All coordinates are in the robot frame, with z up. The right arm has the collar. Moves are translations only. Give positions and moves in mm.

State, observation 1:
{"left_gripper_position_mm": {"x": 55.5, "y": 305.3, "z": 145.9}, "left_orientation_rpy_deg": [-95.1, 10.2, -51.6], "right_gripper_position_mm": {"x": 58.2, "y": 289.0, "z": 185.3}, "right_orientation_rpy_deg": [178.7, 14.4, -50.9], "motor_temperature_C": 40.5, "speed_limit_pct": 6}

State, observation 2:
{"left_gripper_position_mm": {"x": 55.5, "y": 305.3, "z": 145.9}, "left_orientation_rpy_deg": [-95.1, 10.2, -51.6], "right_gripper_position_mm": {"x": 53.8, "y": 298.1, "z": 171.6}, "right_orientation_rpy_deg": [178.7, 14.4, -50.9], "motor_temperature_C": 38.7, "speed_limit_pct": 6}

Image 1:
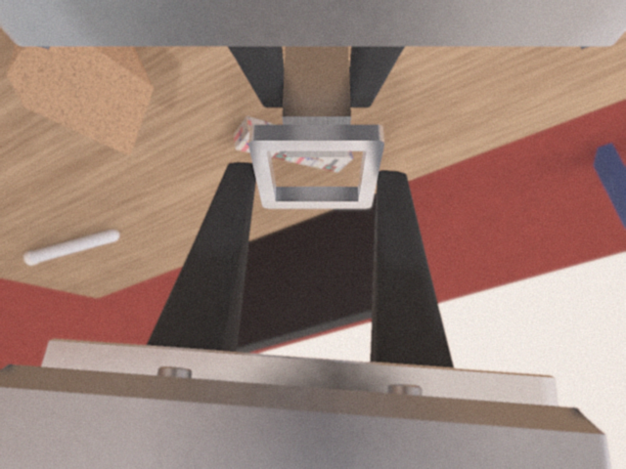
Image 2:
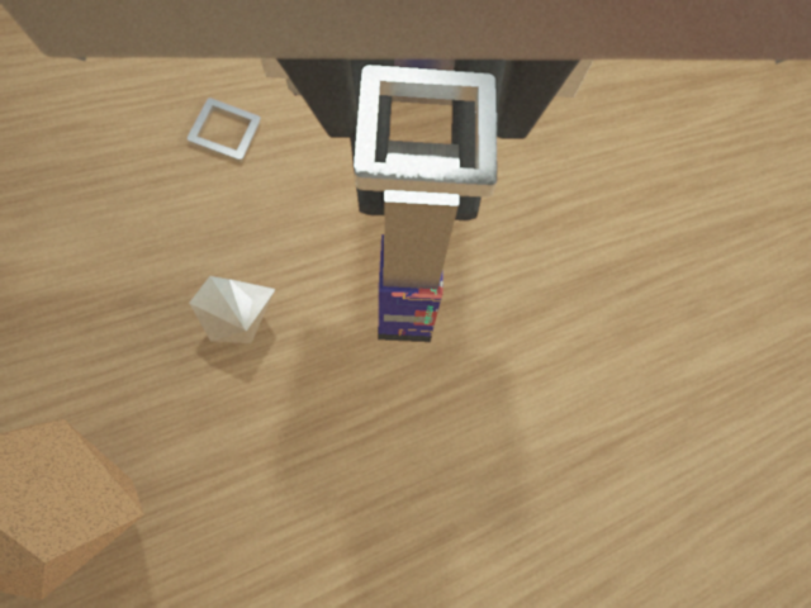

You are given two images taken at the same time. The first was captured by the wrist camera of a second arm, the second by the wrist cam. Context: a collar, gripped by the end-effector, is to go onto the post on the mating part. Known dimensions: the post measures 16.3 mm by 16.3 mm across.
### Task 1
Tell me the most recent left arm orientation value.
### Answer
[-95.1, 10.2, -51.6]
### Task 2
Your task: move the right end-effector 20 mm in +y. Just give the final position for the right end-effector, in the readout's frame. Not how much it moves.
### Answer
{"x": 53.8, "y": 318.1, "z": 171.6}
